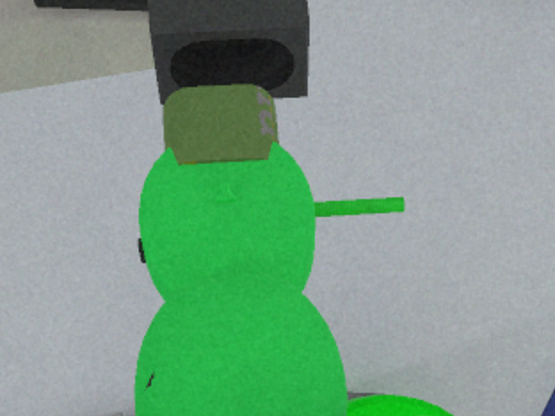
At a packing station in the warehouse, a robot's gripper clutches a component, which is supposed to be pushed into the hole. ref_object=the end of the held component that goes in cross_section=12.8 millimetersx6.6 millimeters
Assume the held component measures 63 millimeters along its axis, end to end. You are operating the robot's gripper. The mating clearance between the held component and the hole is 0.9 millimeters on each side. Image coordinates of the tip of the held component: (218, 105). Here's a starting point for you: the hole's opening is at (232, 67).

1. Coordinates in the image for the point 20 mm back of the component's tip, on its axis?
(230, 253)

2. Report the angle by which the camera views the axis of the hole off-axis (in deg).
46

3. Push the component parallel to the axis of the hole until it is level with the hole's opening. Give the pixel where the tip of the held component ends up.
(215, 62)

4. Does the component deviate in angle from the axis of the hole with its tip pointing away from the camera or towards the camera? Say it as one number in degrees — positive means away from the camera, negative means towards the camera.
0

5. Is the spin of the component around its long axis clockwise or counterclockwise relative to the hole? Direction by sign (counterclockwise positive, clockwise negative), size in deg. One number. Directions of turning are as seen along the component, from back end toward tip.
0
